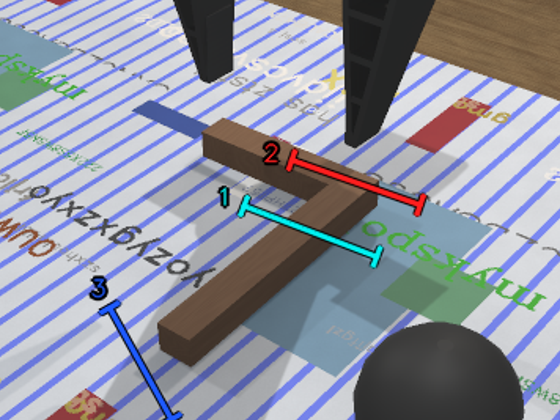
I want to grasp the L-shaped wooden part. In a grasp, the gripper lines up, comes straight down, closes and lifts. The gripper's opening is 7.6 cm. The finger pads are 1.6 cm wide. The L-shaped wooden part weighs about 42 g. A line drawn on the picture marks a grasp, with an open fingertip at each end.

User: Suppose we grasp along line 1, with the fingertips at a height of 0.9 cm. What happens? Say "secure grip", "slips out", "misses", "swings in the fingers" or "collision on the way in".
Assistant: secure grip
